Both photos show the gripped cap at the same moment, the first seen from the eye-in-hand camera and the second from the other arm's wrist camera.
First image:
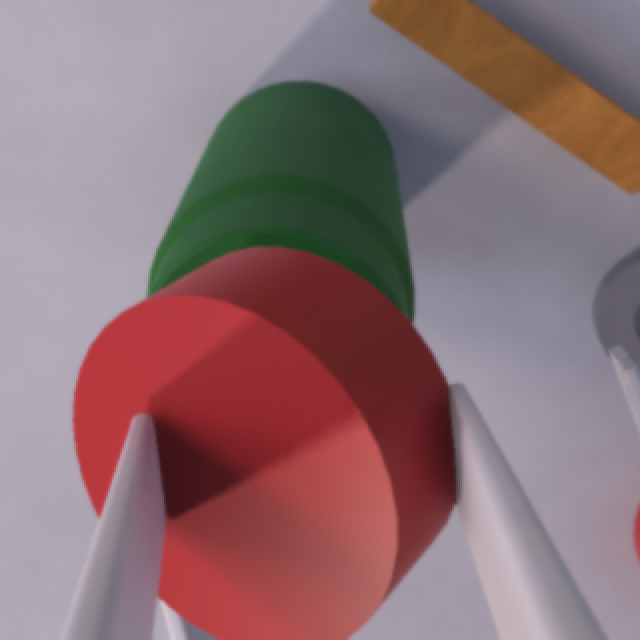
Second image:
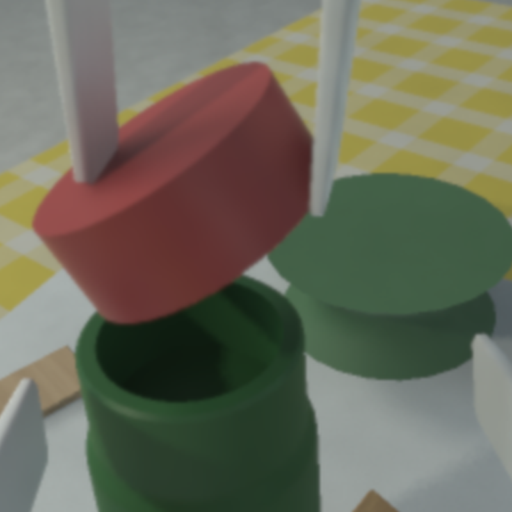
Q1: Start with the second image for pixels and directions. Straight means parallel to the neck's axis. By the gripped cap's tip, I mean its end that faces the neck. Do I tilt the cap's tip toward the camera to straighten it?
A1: No.

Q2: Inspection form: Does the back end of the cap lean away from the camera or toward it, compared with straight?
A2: The back end leans 10.0° away from the camera.

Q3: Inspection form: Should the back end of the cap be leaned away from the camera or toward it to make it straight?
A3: The back end should be leaned 10.0° toward the camera.

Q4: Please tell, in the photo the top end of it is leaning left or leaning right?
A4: left

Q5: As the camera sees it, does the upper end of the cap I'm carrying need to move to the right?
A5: Yes

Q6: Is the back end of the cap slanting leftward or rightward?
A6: It slants leftward.

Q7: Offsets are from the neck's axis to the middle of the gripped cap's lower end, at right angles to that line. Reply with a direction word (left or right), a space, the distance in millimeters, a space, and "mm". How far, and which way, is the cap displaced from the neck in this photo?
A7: right 6.0 mm

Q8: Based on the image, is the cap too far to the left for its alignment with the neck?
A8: No
